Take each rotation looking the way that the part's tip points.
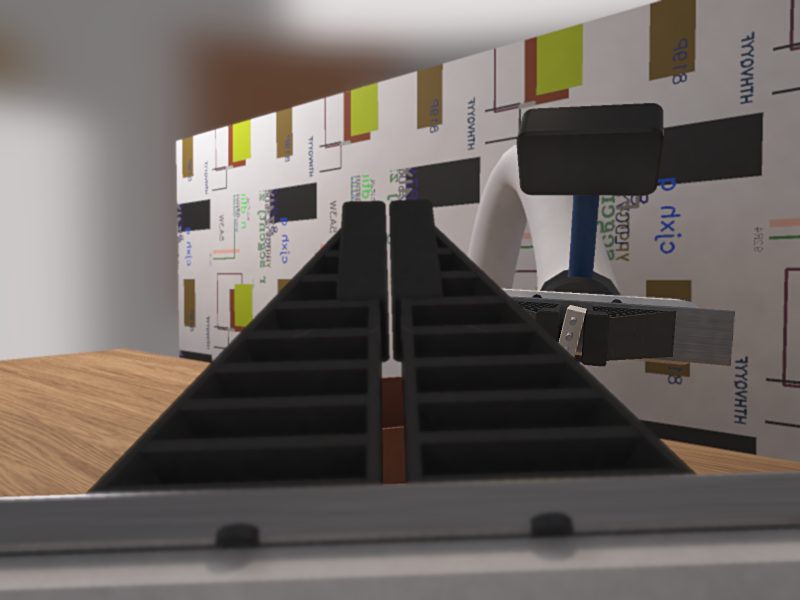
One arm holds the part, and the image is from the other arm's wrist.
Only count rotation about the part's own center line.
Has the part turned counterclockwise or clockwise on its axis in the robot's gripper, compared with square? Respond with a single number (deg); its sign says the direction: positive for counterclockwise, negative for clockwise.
10
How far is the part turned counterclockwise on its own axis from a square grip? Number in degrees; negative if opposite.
10
